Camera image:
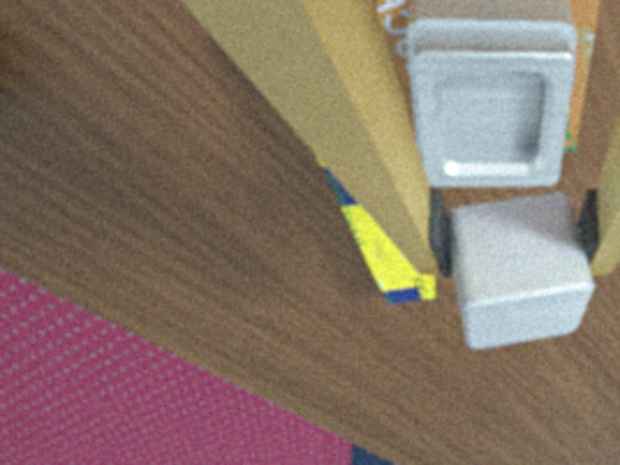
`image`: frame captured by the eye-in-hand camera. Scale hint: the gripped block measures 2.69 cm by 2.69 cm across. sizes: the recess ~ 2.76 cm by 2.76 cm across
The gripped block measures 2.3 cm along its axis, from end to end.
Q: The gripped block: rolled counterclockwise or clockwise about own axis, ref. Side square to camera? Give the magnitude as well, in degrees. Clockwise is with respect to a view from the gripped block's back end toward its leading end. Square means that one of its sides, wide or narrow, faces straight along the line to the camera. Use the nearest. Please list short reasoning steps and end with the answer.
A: Across its leading end, its midline runs from x=452, y=239 to x=560, y=222
Square to the camera, that would run from x=453, y=243 to x=560, y=218
So it's rolled about 8° clockwise
Final answer: 8 degrees clockwise
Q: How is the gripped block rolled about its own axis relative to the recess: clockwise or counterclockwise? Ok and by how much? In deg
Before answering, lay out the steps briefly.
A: Across its leading end, its midline runs from x=452, y=239 to x=560, y=222
Matched to the recess, that would run from x=452, y=238 to x=559, y=224
So it's rolled about 3° counterclockwise
Final answer: 3 degrees counterclockwise
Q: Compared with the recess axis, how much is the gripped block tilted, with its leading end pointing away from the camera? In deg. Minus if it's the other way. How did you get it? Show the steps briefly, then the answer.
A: If it were straight, the gripped block would be seen about 44° from end-on
It's seen about 60° from end-on
Its back end leans 60 - 44 = 16° away from the camera, so its leading end points toward the camera
Final answer: -16
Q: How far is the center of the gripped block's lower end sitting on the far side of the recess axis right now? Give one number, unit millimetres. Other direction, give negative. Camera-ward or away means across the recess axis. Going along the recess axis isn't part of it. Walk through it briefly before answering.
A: Leading end at x=506, y=231, recess at x=493, y=127
Gap along the axis ≈ 44.0 mm
Pushed straight in, it lands at x=496, y=116
Its miss has a component of 10.1 px toward the camera
Scale that way ≈ 3.27 px/mm
Offset = 10.1 / 3.27 = 3.1 mm
Final answer: -3.1
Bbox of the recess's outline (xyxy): [440, 78, 548, 168]
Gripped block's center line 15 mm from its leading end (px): x=519, y=289
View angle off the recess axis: 34 degrees
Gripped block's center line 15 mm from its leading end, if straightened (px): x=511, y=280
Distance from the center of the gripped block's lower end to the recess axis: 3.2 mm
